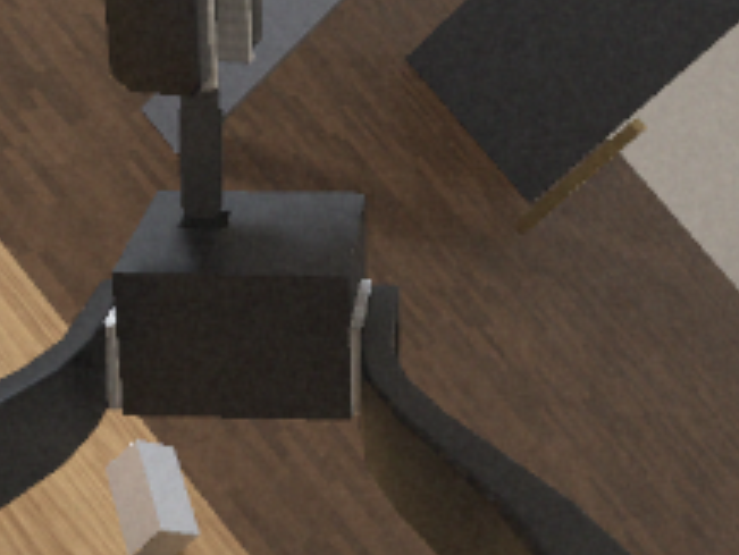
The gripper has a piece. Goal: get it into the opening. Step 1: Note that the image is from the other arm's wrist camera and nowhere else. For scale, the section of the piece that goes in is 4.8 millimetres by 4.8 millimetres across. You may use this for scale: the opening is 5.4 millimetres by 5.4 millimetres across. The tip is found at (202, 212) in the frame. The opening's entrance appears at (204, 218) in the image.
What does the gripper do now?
Twist the piece 10° clockwise, as seen from its tail end. Then guide it straight in.
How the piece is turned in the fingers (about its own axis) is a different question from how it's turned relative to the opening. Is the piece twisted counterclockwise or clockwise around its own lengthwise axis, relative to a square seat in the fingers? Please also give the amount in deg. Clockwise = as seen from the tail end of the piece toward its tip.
Unclear from this view: probably between 15° counterclockwise and 52° counterclockwise. A closer look or another angle would help.
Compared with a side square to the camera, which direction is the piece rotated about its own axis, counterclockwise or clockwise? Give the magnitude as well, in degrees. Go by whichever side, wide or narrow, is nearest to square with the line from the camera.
Hard to tell from this view: probably between 27° clockwise and 11° counterclockwise. A closer look or another angle would help.
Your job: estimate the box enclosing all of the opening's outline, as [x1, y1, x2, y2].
[176, 209, 232, 228]
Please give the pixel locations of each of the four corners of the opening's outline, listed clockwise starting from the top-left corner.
(185, 209), (232, 209), (224, 228), (176, 227)
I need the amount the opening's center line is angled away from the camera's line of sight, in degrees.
67°
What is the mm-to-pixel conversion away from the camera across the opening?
3.5
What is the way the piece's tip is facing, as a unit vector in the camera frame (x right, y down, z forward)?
[-0.04, 0.94, 0.34]
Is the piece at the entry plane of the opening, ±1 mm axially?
Yes
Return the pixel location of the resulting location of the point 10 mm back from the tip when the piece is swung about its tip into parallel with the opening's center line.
(197, 130)
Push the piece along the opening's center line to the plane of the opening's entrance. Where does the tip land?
(202, 218)
